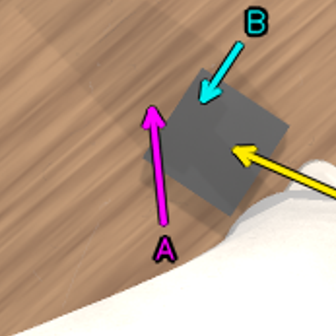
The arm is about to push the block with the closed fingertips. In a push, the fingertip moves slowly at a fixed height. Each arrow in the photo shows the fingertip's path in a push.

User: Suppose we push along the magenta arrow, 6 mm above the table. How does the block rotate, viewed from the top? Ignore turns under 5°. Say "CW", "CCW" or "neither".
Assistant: CW

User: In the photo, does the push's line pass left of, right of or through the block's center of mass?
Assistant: Left of it

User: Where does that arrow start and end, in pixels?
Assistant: From [163, 222] to [152, 110]
